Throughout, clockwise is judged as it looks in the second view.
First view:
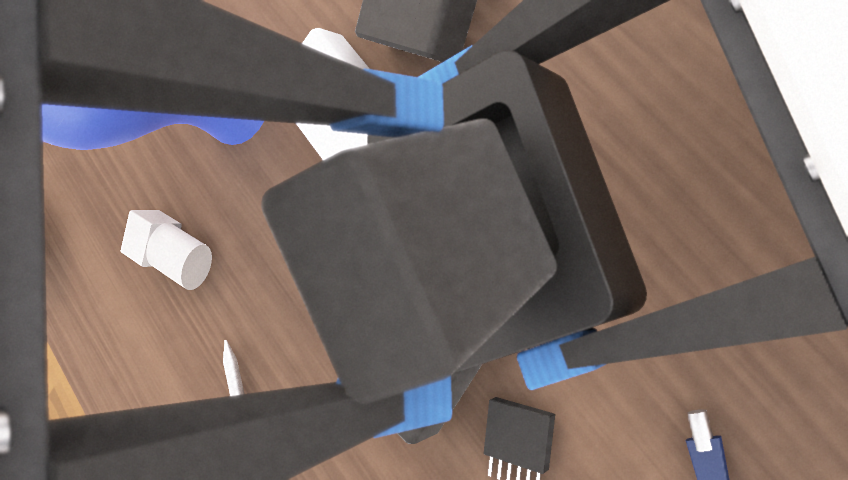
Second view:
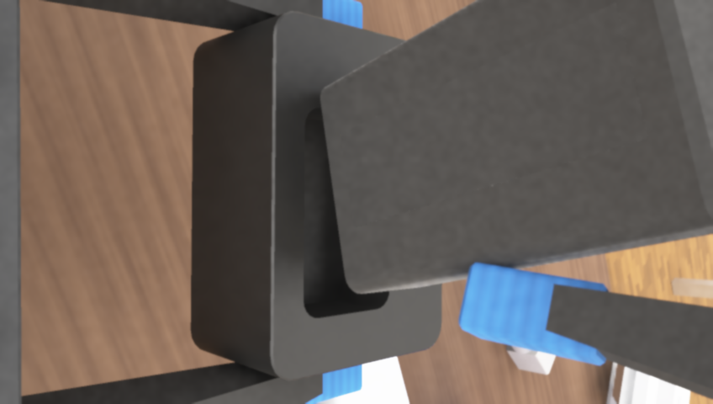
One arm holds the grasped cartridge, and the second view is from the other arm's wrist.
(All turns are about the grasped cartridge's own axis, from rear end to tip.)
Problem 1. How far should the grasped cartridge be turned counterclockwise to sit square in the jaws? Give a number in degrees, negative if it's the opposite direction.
-19
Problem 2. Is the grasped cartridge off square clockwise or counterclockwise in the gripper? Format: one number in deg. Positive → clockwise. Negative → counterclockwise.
-19
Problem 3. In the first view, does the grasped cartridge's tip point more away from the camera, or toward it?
Away
